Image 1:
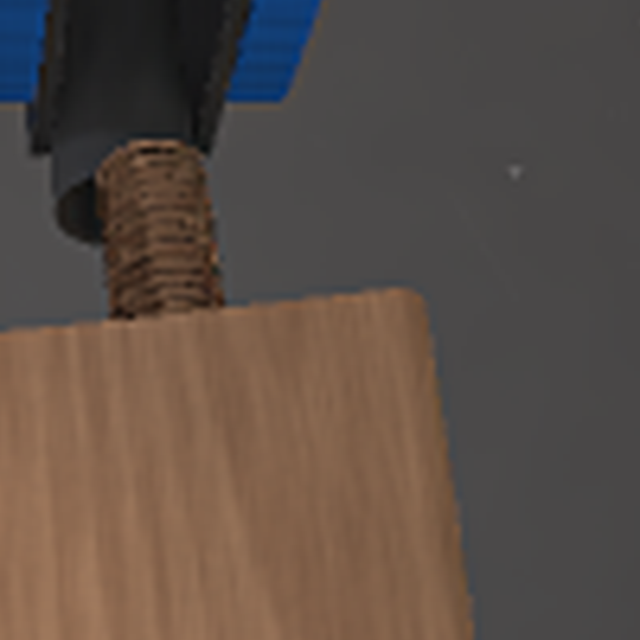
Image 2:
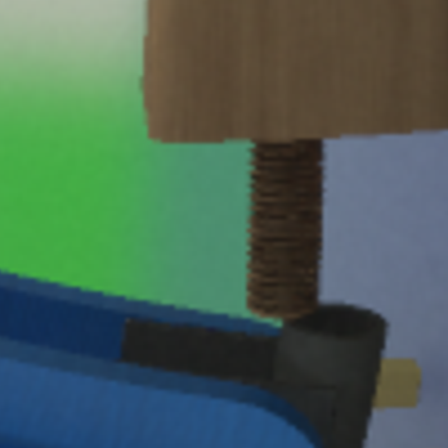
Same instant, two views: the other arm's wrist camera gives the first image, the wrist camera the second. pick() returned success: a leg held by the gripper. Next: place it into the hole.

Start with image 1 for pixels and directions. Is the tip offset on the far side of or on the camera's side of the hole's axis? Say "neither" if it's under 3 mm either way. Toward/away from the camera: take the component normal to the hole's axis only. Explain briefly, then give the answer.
Image 1: tip at (150, 173), hole at (128, 209)
Image 2: tip at (282, 307), hole at (335, 320)
Let g be the gap along the axis, d the offset away from image 1's camera, and s the offset to the right in image 1
s ≈ 1.9 mm
In image 1 it looks -2.4 mm out along the axis: 0.85 g + 0.53 d = -2.4
In image 2 it looks -5.7 mm across the axis (right is positive): 0.97 d - 0.24 s = -5.7
Solving: g = 0.5 mm, d = -5.4 mm
Answer: Camera's side

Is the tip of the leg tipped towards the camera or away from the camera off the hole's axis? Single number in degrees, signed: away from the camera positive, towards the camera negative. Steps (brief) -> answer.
If it were straight, the leg would be seen about 57° from end-on
It's seen about 50° from end-on
Its back end leans 57 - 50 = 7° towards the camera, so its tip points away from the camera
Answer: 7
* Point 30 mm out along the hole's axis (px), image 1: (160, 593)
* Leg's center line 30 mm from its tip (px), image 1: (194, 547)
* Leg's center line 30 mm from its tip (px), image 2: (289, 38)
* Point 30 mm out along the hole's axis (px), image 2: (377, 50)
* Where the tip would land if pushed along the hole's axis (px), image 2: (281, 311)
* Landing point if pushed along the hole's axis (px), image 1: (150, 167)

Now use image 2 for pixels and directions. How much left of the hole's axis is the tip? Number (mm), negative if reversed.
5.7

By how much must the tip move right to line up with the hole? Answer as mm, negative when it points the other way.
5.7
